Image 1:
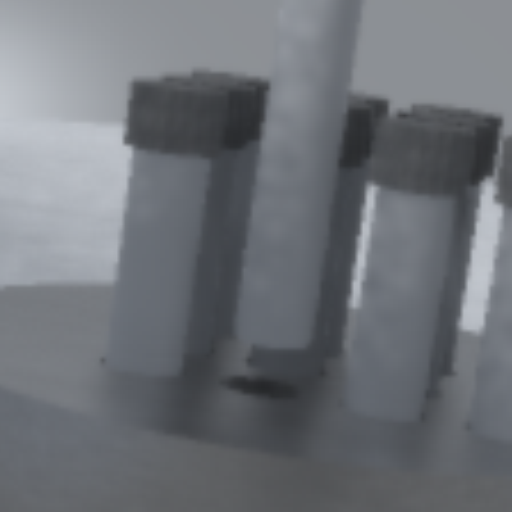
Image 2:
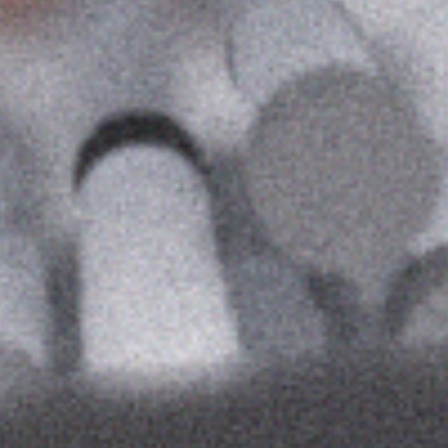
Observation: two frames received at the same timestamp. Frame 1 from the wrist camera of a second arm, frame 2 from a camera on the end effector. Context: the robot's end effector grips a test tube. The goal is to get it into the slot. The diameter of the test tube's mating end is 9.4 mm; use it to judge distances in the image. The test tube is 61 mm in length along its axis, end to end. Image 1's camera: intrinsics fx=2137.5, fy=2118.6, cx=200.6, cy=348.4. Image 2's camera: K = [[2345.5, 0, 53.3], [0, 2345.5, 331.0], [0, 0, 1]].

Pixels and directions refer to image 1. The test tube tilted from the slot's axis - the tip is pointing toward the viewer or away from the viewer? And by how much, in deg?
0°
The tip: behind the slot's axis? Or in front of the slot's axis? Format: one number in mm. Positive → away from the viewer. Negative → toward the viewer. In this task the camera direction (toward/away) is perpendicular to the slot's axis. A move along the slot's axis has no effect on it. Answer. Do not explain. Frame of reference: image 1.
0.5
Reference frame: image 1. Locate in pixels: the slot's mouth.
[261, 387]
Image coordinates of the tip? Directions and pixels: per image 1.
[272, 341]
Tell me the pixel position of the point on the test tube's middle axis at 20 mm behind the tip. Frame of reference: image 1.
[296, 177]
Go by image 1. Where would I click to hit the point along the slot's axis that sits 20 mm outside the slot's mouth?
[285, 224]
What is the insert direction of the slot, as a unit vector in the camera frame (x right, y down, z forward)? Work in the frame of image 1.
[-0.13, 0.97, 0.20]
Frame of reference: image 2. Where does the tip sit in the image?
[142, 204]
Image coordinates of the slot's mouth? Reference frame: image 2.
[139, 174]
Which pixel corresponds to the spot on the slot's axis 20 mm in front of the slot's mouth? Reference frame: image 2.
[149, 255]
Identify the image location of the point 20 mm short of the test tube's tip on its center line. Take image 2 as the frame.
[152, 291]
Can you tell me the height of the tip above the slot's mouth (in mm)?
5.7
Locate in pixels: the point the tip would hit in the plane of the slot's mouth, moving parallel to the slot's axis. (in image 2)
[139, 182]
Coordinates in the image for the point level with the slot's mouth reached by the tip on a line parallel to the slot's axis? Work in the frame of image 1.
[265, 387]
